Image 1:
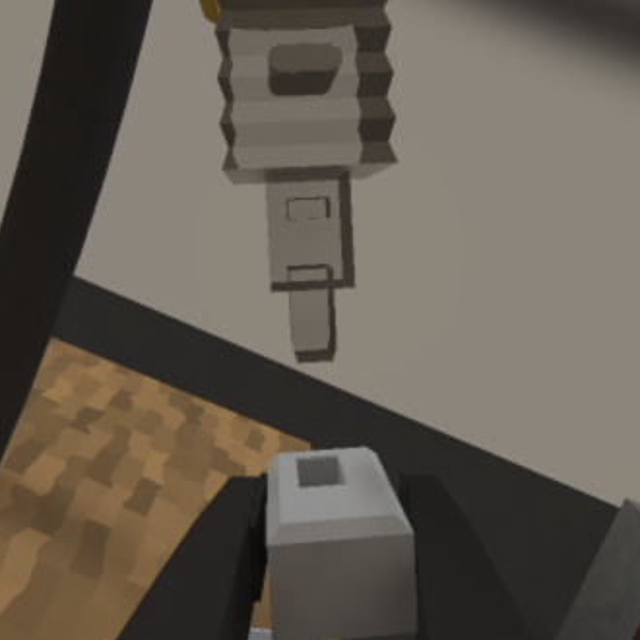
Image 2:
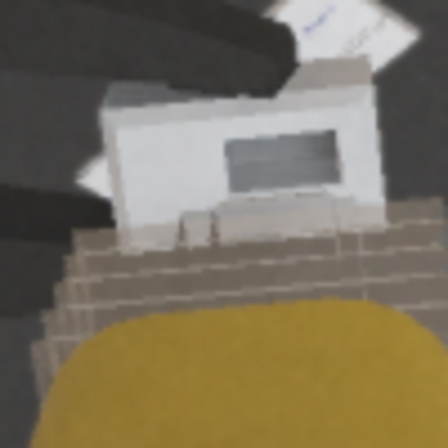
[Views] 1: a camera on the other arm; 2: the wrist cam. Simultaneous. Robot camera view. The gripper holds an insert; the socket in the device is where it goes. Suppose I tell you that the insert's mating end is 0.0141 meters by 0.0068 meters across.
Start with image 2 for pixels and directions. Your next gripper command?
It's lined up and straight, so guide it straight in.
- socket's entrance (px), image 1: (319, 470)
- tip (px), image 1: (313, 355)
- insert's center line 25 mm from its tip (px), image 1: (305, 206)
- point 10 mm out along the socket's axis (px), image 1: (316, 411)
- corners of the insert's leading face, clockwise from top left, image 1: (295, 351), (327, 349), (333, 361), (297, 363)
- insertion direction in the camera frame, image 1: [0.05, 1.00, 0.04]
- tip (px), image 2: (278, 217)
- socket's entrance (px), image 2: (282, 163)
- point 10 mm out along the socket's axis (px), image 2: (280, 190)
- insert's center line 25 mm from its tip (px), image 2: (272, 306)
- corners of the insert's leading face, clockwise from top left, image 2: (226, 200), (324, 191), (329, 235), (232, 244)
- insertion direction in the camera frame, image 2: [0.03, -0.27, 0.96]
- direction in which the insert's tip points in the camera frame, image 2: [0.03, -0.27, 0.96]
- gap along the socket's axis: 19.3 mm
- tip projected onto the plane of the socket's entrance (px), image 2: (282, 162)
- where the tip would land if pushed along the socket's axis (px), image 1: (319, 470)
